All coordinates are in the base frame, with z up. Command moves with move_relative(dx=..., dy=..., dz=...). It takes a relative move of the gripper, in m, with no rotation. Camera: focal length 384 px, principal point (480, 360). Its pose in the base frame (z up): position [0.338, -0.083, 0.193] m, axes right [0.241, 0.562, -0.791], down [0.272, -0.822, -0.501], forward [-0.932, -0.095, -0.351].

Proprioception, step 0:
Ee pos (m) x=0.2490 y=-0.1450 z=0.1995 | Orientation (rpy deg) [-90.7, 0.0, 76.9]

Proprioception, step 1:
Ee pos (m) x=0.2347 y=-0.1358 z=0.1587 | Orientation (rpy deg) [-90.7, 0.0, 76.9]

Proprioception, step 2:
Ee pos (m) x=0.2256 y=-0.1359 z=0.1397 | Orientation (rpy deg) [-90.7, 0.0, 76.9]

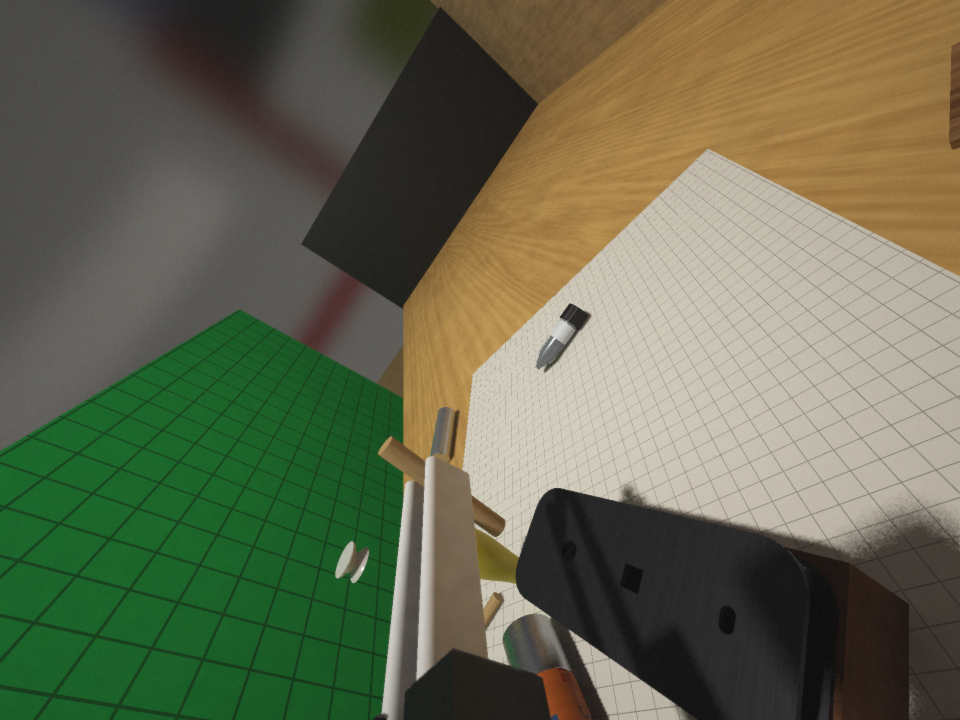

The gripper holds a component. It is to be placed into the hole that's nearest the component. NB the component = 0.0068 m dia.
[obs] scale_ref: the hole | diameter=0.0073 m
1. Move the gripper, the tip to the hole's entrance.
move_relative(dx=0.0007, dy=0.0034, dz=-0.0313)
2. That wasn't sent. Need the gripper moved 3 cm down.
move_relative(dx=0.0000, dy=0.0000, dz=-0.0300)
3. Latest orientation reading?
[-90.7, 0.0, 76.9]
